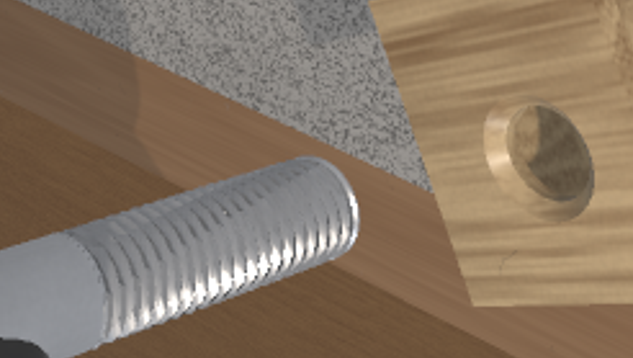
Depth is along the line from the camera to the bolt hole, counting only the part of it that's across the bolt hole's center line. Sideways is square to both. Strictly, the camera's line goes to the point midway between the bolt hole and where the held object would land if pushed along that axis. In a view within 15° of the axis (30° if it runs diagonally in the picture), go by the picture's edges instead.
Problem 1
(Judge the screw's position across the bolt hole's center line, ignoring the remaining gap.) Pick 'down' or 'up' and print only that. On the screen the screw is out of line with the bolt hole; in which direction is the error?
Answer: up
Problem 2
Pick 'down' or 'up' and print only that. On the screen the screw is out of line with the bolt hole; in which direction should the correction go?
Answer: down
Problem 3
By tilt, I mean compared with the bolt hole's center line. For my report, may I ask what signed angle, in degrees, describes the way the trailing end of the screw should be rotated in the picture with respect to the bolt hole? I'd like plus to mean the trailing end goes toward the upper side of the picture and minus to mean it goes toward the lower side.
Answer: -2.5°
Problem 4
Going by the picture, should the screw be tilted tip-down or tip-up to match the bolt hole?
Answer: tip-up
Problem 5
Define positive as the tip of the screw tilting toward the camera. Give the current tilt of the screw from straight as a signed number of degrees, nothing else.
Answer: -6.2
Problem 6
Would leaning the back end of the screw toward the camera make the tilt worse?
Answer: Yes
